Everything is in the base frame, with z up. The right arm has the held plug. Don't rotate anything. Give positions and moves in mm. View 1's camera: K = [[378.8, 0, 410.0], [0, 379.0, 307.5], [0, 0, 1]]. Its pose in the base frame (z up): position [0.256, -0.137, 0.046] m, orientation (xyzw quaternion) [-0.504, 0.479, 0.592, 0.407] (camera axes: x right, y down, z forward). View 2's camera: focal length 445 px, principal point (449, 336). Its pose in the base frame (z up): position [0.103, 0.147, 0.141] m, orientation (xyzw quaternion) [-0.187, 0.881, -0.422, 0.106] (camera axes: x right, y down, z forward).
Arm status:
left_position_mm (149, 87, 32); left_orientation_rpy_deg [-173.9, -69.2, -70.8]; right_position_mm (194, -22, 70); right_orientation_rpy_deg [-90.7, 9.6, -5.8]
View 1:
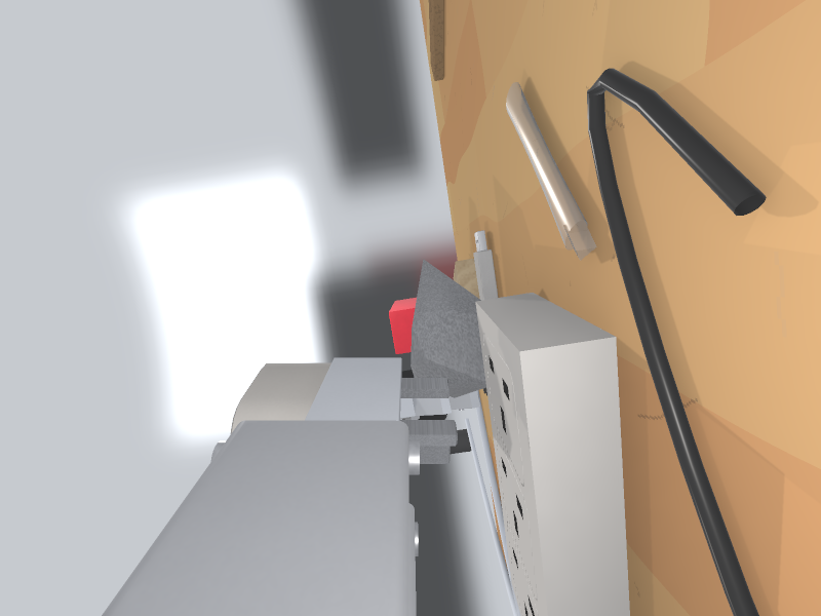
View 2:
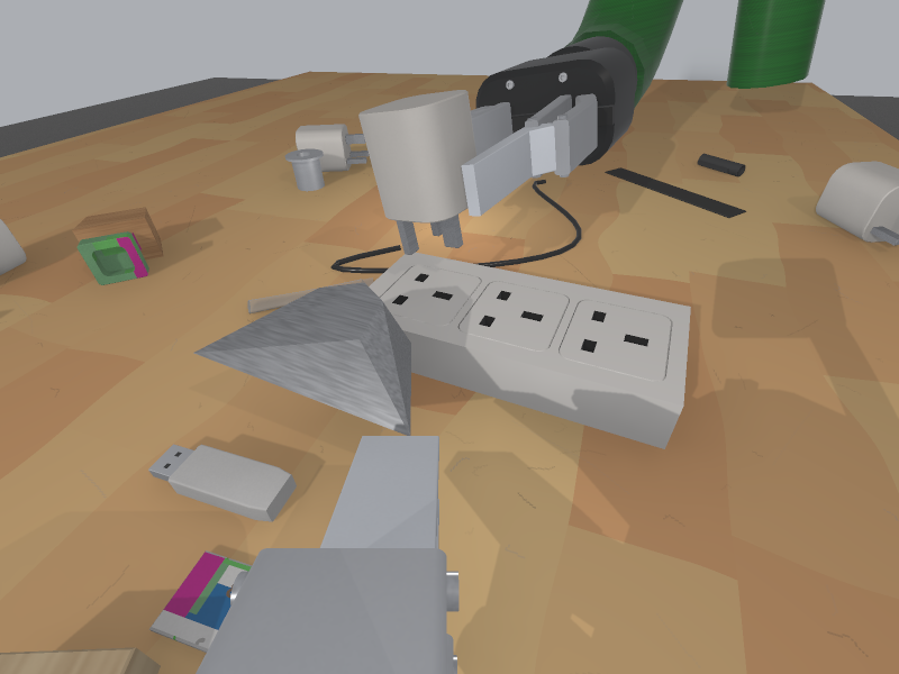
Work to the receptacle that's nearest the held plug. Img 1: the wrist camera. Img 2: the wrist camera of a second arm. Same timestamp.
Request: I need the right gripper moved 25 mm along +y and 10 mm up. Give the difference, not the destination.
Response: (0, 25, 10)
